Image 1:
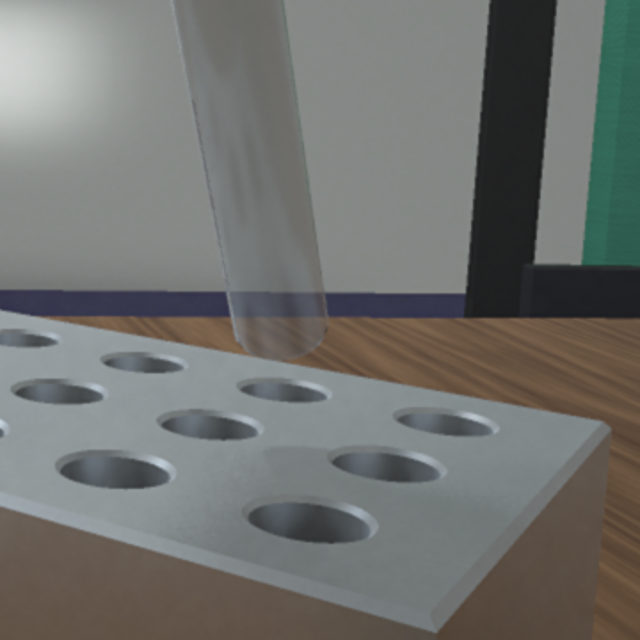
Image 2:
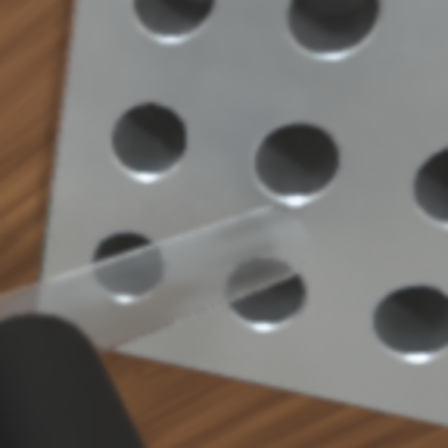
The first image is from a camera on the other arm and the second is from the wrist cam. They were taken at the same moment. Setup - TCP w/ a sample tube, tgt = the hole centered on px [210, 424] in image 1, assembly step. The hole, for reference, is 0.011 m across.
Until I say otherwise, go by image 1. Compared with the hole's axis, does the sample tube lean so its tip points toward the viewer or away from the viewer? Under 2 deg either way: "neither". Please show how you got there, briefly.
If it were straight, the sample tube would be seen about 78° from end-on
It's seen about 51° from end-on
Its tail end leans 78 - 51 = 27° toward the viewer, so its tip points away from the viewer
=> Away
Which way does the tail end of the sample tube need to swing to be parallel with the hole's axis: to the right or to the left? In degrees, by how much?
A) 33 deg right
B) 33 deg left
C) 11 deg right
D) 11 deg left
C
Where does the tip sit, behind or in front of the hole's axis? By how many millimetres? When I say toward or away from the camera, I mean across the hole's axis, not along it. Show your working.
Image 1: tip at (282, 333), hole at (210, 424)
Image 2: tip at (276, 242), hole at (296, 162)
Let g be the gap along the axis, d the offset away from image 1's camera, and s the offset to the right in image 1
s ≈ 7.3 mm
In image 1 it looks 10.4 mm out along the axis: 0.96 g + 0.28 d - 0.01 s = 10.4
In image 2 it looks -0.6 mm across the axis (right is positive): 0.93 d + 0.37 s = -0.6
Solving: g = 11.9 mm, d = -3.5 mm
=> In front, 3.5 mm
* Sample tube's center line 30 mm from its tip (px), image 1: (242, 91)
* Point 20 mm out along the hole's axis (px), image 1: (220, 249)
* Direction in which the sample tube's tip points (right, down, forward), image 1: [0.21, 0.83, 0.51]
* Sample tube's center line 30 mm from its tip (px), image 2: (129, 296)
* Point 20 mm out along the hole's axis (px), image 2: (287, 205)
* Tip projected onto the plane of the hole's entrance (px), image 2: (281, 215)
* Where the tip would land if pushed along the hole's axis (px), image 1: (275, 439)
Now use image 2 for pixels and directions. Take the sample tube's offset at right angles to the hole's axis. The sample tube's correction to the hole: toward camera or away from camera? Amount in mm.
Toward camera, 8.0 mm.
